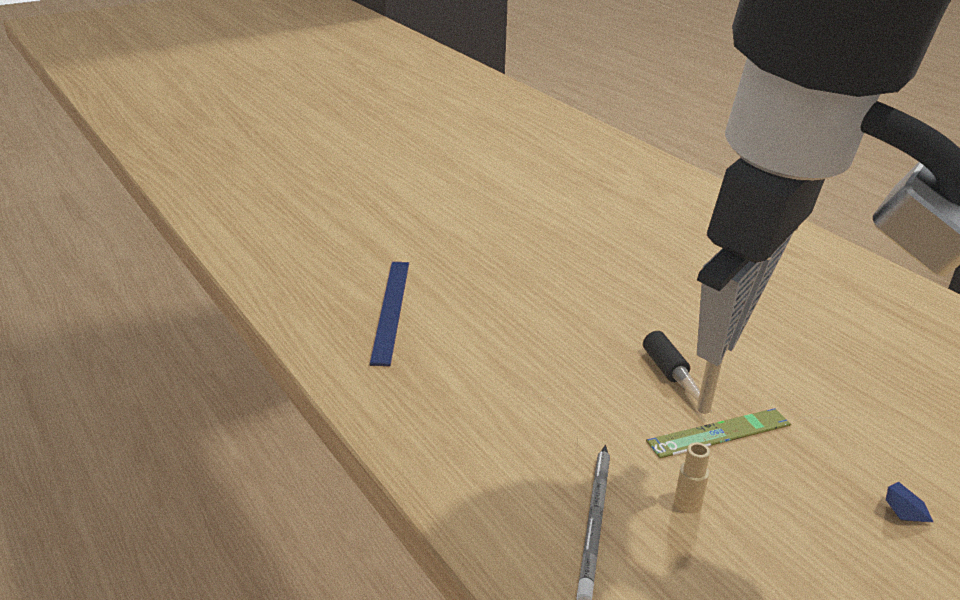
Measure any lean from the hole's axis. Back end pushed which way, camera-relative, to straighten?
Away from the camera.
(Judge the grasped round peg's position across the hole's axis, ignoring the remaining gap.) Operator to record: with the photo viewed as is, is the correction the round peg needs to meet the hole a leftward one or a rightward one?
Rightward
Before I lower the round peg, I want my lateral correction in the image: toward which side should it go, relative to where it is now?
The right.
